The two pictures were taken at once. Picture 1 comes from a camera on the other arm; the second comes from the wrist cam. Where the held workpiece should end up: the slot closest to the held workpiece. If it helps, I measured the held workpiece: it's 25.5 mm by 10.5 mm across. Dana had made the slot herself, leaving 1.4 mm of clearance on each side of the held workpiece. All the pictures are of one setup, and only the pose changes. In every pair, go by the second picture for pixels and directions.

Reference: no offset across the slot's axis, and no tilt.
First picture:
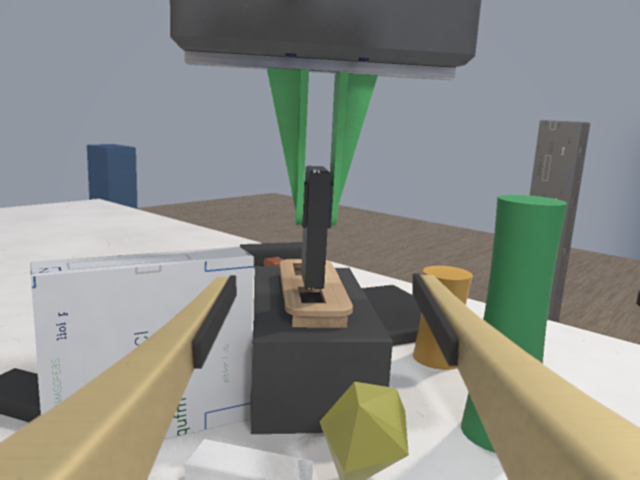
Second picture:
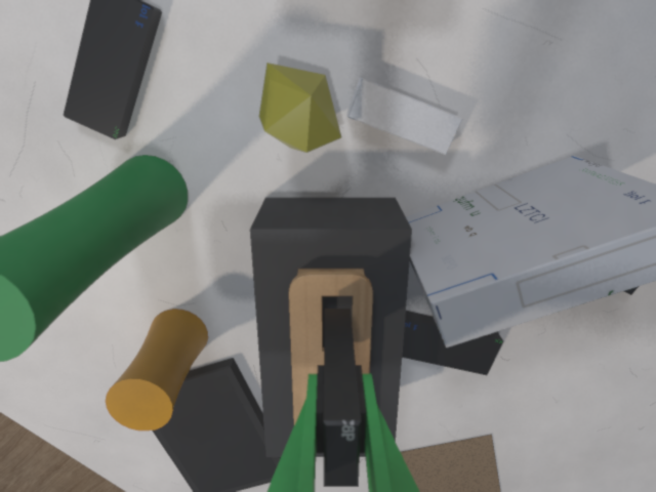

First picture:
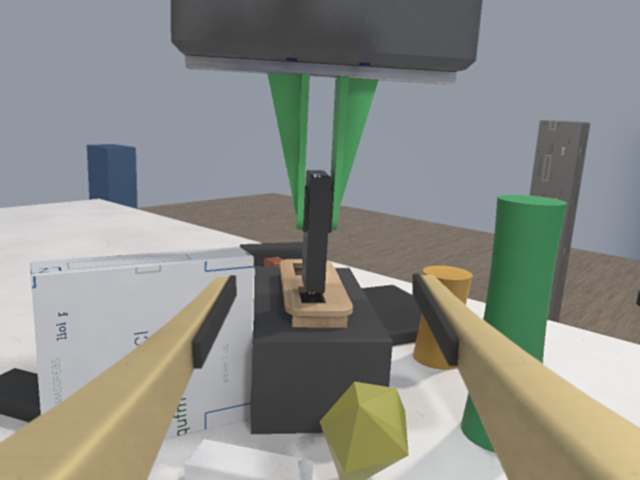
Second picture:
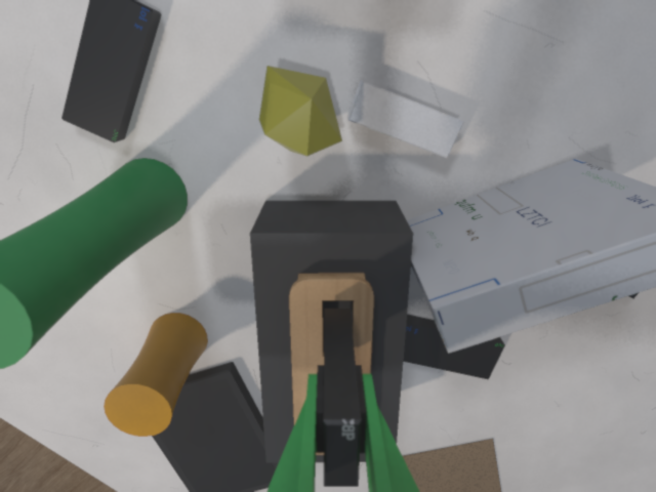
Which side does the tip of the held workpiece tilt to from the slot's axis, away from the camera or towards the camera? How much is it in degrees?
0 degrees
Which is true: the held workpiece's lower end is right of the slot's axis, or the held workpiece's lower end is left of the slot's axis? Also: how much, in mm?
Left, 0.3 mm
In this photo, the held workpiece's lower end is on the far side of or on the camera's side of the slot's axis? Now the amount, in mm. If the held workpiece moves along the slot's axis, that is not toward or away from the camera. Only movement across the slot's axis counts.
Camera's side, 0.8 mm
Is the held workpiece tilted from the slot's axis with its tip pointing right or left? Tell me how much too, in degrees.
0 degrees
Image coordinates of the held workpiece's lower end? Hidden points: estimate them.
(337, 334)
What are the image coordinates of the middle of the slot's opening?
(337, 329)
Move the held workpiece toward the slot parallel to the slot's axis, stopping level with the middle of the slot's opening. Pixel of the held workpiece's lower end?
(336, 327)

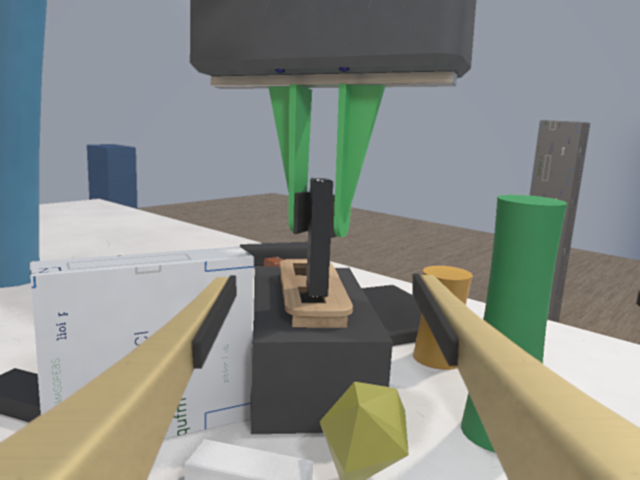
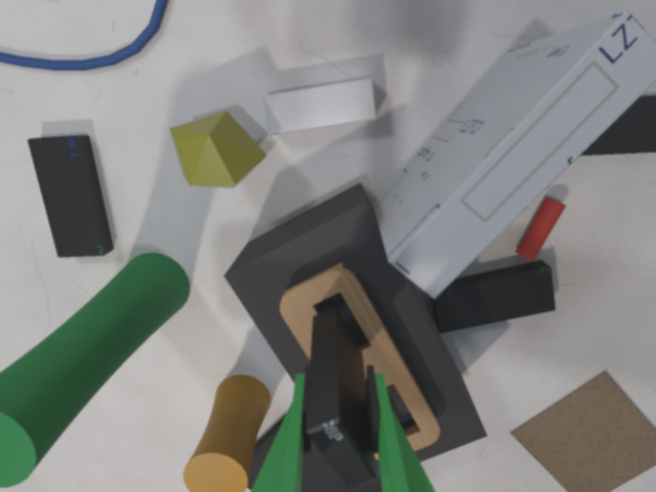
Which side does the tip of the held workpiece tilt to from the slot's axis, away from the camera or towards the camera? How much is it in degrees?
Towards, 4 degrees
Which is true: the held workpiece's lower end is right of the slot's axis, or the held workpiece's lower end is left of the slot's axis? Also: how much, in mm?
Left, 1.7 mm
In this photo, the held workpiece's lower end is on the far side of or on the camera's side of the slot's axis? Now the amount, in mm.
Far side, 3.1 mm
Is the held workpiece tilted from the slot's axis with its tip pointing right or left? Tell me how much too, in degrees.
Left, 2 degrees
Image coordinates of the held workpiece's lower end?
(338, 333)
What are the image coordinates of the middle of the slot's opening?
(342, 326)
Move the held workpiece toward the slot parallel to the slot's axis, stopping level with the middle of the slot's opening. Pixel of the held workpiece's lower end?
(338, 332)

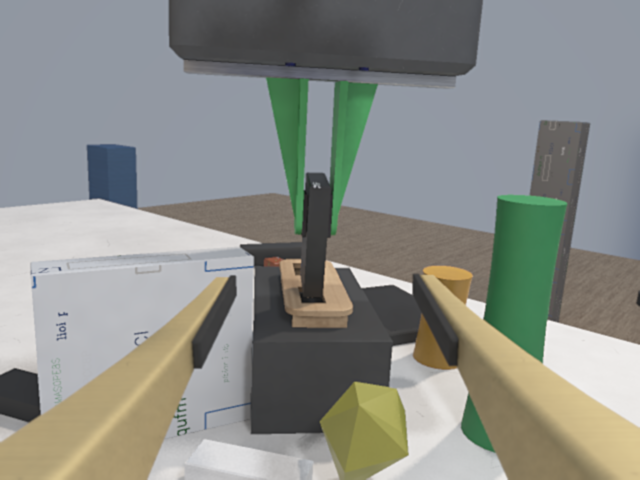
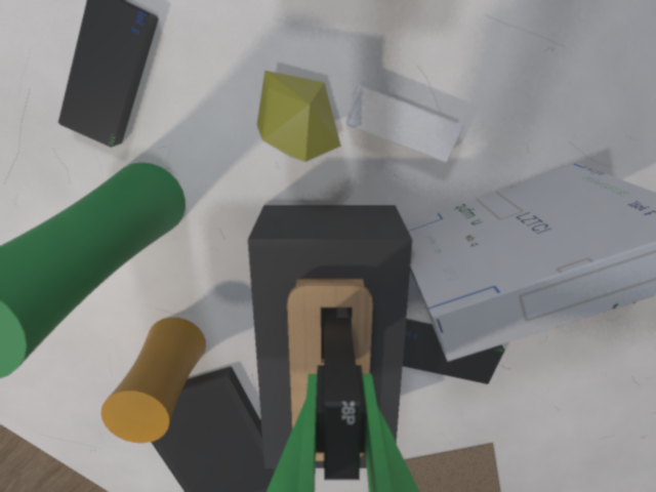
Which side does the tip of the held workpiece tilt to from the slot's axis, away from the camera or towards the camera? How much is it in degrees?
Away, 9 degrees
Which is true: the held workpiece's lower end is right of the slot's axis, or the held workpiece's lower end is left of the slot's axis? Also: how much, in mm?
Right, 0.1 mm
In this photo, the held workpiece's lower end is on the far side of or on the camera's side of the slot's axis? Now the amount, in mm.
Far side, 2.4 mm
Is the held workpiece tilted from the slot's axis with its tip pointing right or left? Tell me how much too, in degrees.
Left, 1 degree
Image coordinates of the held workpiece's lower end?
(336, 345)
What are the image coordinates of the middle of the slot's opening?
(336, 335)
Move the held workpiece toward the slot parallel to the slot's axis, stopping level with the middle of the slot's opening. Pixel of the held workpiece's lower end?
(336, 340)
